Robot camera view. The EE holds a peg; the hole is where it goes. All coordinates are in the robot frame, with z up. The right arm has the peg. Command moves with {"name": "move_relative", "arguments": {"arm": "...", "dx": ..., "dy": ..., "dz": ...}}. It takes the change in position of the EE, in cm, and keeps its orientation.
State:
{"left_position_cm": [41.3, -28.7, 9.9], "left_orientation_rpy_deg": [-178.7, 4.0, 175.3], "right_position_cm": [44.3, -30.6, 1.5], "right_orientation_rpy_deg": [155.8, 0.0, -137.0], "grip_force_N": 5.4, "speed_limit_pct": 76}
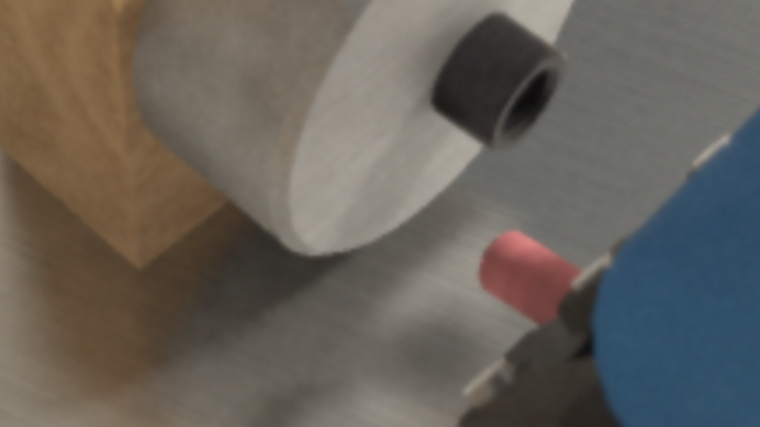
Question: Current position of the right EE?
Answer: [44.3, -30.6, 1.5]

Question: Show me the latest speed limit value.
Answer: 76%

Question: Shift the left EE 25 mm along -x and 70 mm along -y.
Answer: {"name": "move_relative", "arguments": {"arm": "left", "dx": -2.5, "dy": -7.0, "dz": 0.0}}
